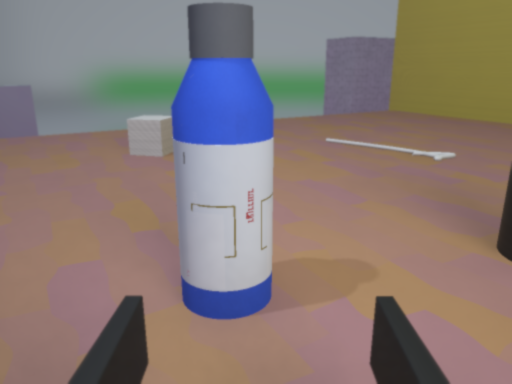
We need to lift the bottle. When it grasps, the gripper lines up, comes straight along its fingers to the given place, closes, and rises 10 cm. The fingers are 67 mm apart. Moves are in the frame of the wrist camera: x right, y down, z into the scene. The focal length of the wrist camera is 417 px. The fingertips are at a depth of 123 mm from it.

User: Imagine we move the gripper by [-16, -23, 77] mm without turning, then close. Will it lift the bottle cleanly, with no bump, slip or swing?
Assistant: Yes

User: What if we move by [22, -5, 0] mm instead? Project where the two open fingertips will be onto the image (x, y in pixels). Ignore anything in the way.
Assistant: [220, 313] and [447, 314]

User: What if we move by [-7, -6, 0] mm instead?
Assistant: [121, 308] and [348, 309]

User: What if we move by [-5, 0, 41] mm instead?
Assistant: [160, 295] and [330, 296]

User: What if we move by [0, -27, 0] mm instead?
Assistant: [145, 239] and [372, 240]

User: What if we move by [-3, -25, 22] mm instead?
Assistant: [153, 237] and [346, 237]

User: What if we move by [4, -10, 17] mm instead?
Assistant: [170, 283] and [369, 283]

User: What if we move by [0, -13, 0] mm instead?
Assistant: [145, 285] and [372, 285]
